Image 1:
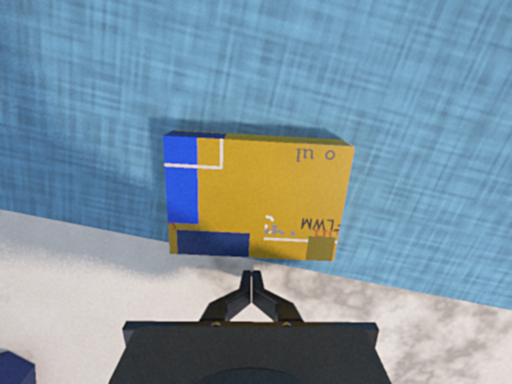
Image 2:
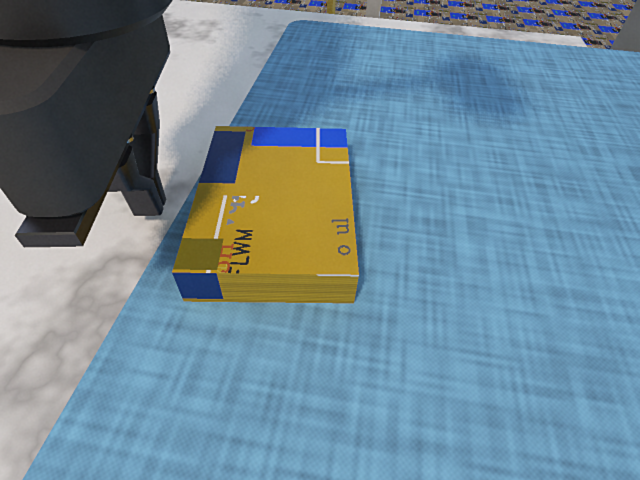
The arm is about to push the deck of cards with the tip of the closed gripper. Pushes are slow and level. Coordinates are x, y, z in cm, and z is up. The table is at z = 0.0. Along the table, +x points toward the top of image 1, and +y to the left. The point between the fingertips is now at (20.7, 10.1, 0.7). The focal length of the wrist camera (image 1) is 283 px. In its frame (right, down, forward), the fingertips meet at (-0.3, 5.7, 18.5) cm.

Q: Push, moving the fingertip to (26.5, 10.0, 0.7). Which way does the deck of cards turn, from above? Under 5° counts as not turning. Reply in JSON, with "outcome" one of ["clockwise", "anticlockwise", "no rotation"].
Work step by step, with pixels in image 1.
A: The push goes from (251, 278) to (253, 196).
In image 1, it goes mostly up.
The center of mass is at (255, 197).
The push's line passes through the center of mass.
Pushing up, through the center of mass, slides it with almost no turn.
Answer: {"outcome": "no rotation"}
